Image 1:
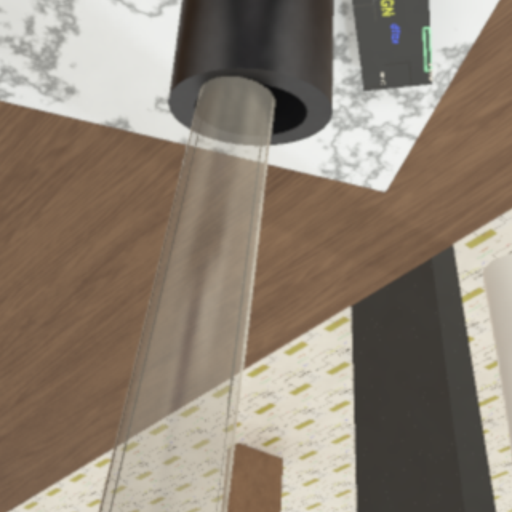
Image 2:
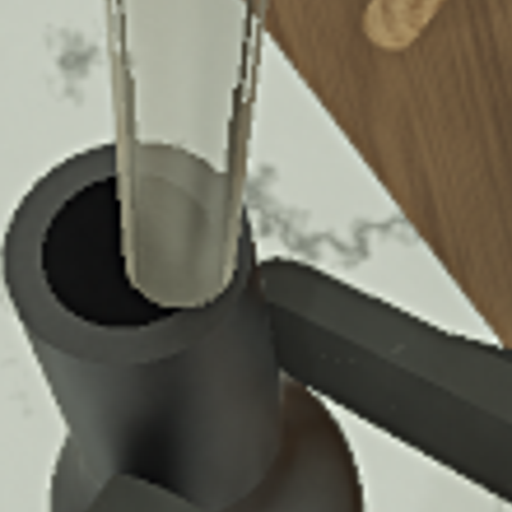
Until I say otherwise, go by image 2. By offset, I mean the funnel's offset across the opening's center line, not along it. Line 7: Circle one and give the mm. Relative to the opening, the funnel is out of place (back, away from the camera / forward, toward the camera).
Forward, toward the camera, 2 mm
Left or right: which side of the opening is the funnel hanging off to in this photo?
right
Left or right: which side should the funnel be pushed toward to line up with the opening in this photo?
left
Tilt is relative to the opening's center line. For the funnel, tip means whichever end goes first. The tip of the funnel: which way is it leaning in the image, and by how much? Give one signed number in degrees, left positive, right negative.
7°
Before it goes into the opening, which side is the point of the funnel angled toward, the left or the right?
It's angled toward the left.
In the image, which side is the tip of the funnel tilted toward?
Left
